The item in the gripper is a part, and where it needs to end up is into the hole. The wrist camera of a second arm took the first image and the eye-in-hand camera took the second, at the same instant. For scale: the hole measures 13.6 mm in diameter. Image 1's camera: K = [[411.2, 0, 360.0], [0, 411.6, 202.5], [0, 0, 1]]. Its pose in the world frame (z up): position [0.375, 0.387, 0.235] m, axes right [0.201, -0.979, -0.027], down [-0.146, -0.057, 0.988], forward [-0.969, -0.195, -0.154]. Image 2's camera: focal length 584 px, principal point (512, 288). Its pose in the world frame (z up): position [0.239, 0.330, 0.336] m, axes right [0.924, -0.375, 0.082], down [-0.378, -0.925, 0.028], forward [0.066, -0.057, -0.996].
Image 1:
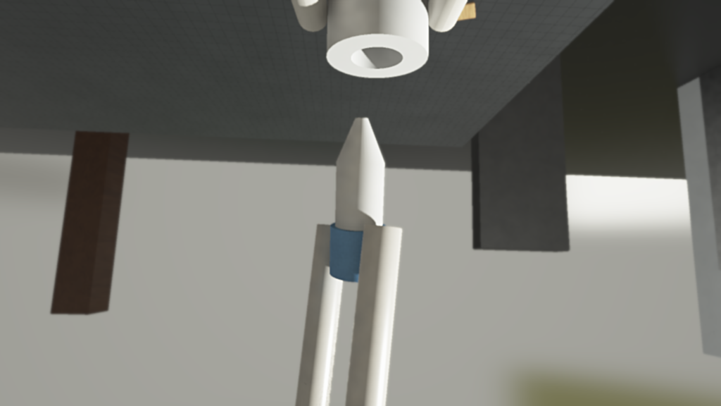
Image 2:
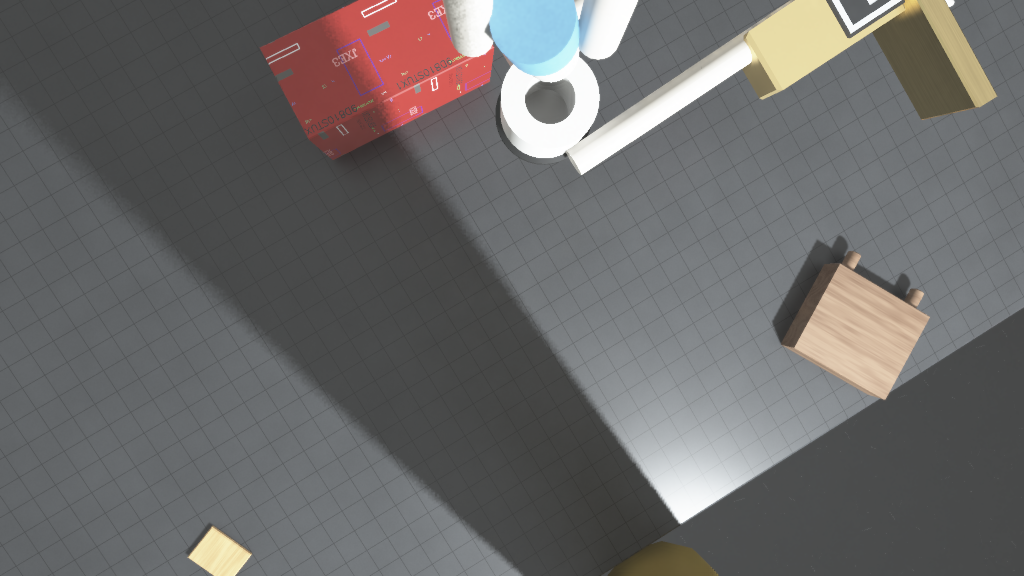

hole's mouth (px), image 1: (377, 58)
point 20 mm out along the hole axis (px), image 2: (558, 77)
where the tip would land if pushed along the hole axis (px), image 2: (549, 80)
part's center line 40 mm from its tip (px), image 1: (357, 270)
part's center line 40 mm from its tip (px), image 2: (532, 19)
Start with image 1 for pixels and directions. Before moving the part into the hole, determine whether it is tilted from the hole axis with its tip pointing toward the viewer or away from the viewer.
toward
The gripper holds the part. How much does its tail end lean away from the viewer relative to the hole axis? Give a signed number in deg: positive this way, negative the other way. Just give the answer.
13
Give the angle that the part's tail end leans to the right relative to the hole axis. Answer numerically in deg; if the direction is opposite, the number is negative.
-1
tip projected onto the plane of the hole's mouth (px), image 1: (362, 54)
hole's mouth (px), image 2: (550, 98)
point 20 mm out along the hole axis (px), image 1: (376, 133)
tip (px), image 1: (361, 118)
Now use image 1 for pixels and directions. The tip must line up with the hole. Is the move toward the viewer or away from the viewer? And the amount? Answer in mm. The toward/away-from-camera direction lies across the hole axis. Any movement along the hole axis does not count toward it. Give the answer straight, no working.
away, 2.4 mm
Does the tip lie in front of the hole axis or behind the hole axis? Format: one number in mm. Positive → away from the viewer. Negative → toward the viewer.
-2.4
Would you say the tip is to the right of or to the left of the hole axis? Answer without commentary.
left
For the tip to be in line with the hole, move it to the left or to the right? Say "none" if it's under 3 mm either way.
right
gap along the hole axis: 16.6 mm
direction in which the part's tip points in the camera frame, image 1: [0.03, -0.99, -0.15]
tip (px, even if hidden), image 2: (555, 61)
